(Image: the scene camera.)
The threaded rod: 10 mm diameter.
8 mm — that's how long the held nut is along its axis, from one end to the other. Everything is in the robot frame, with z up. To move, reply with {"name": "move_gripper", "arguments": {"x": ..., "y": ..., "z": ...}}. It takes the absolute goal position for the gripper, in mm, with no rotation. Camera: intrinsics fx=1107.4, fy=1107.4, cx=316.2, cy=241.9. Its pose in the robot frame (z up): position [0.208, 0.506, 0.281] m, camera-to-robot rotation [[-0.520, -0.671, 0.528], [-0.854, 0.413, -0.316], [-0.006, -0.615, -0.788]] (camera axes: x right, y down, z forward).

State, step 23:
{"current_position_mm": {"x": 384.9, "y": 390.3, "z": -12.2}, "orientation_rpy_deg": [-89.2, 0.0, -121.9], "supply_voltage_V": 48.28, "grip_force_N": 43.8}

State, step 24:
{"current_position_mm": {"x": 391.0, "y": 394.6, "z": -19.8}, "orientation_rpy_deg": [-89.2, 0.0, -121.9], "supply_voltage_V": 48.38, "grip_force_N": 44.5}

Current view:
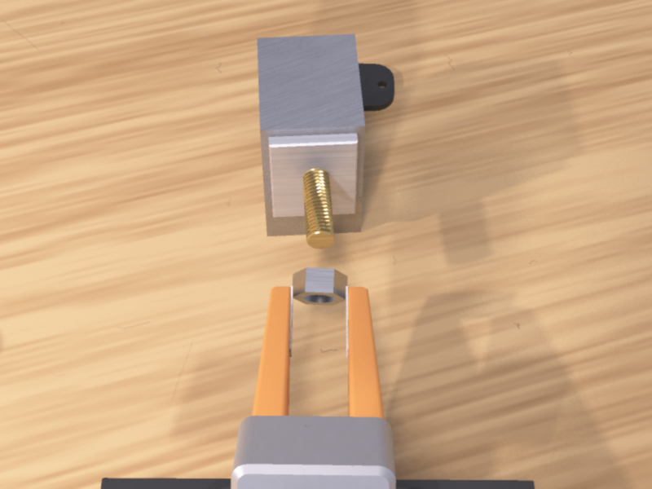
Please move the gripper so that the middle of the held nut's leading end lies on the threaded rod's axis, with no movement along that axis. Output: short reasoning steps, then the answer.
Now at {"x": 391.0, "y": 394.6, "z": -19.8}
Move by {"x": -0.4, "y": -0.8, "z": 0.0}
x: 391.0 - 0.4 = 390.6
y: 394.6 - 0.8 = 393.8
z: -19.8 + 0.0 = -19.8
=> {"name": "move_gripper", "arguments": {"x": 390.6, "y": 393.8, "z": -19.8}}

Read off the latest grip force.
44.5 N

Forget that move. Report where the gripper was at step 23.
{"x": 384.9, "y": 390.3, "z": -12.2}

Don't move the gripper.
{"name": "move_gripper", "arguments": {"x": 391.0, "y": 394.6, "z": -19.8}}
